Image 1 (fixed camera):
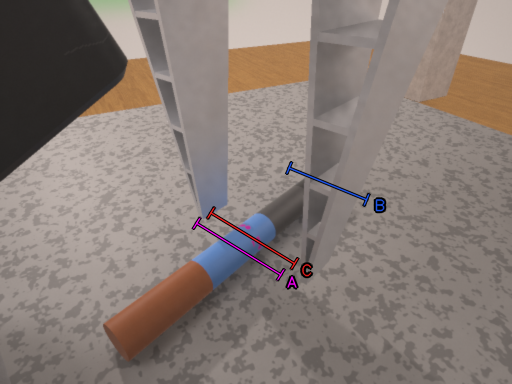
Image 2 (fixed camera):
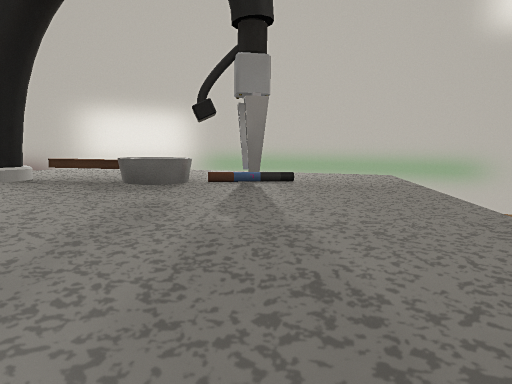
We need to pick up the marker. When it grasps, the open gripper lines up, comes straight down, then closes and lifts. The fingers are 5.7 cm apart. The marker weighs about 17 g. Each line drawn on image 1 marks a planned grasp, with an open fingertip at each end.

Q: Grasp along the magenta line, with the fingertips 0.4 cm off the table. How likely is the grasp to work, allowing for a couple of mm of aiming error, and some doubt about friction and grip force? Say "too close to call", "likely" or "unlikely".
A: likely
